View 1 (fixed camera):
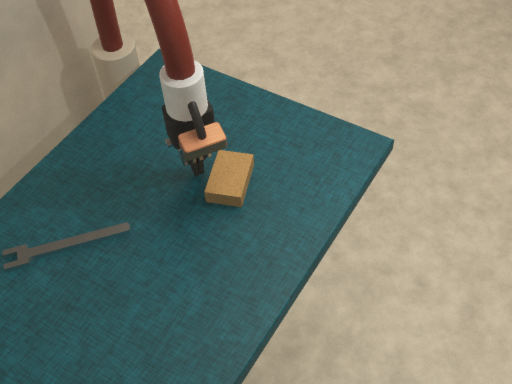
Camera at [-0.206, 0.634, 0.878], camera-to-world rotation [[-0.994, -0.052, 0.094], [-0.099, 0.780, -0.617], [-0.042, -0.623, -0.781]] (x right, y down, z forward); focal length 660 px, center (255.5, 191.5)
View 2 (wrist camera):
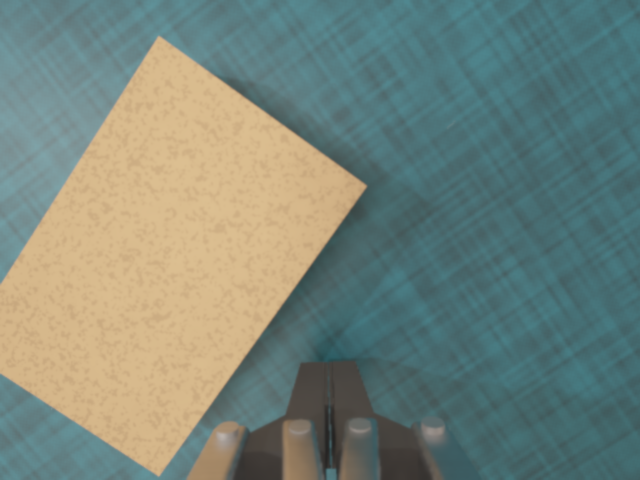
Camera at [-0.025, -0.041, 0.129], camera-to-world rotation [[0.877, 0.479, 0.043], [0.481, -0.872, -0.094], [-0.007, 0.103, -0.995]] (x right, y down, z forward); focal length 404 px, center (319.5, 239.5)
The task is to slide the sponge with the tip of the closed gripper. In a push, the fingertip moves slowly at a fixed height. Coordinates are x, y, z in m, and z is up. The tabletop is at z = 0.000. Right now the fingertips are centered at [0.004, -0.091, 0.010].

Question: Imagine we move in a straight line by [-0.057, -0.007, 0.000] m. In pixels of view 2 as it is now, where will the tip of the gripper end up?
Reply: [152, 321]

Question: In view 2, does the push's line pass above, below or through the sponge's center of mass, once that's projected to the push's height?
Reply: Below it

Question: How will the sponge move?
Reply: It slides, and turns clockwise by about 35° (seen from above).

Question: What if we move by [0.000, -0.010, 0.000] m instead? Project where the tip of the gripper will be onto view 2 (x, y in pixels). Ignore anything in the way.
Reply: [312, 415]
